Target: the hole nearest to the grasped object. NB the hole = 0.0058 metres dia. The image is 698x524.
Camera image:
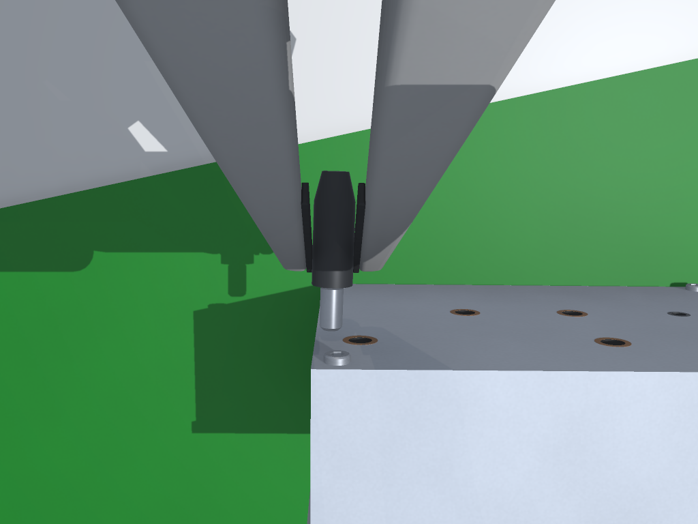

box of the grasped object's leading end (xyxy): [322, 327, 338, 331]
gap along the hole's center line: 2.6 mm
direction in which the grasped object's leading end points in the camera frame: [-0.03, 0.99, 0.16]
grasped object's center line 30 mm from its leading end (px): (334, 204)
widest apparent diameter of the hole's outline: 24 px
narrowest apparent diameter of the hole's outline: 6 px
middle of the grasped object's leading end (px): (330, 329)
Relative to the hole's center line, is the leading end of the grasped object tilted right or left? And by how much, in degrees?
left, 1°
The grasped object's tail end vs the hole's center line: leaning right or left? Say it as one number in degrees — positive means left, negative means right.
-1
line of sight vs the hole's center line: 75°
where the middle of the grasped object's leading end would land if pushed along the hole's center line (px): (330, 339)
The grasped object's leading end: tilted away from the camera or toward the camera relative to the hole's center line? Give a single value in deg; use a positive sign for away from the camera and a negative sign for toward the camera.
0
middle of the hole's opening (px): (360, 340)
